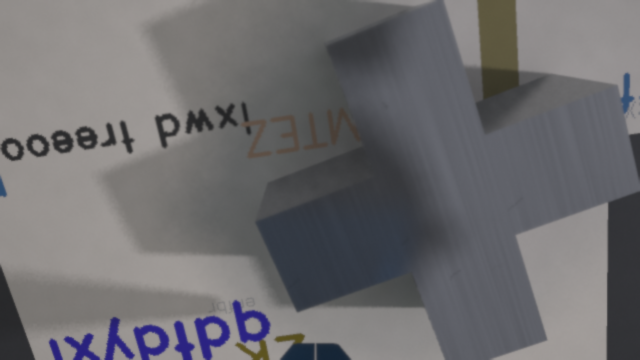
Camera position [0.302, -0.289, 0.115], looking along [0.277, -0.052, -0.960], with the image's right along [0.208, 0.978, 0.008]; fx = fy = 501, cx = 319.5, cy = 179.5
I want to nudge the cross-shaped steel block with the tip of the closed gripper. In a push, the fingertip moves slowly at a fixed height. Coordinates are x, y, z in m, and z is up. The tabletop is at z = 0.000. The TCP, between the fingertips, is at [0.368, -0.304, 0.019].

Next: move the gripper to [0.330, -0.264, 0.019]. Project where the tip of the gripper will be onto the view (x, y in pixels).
[473, 150]

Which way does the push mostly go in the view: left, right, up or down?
up

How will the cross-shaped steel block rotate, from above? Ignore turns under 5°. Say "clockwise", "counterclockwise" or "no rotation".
no rotation

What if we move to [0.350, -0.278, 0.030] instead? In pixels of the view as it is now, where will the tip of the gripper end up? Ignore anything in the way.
[429, 281]

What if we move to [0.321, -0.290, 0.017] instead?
[331, 132]
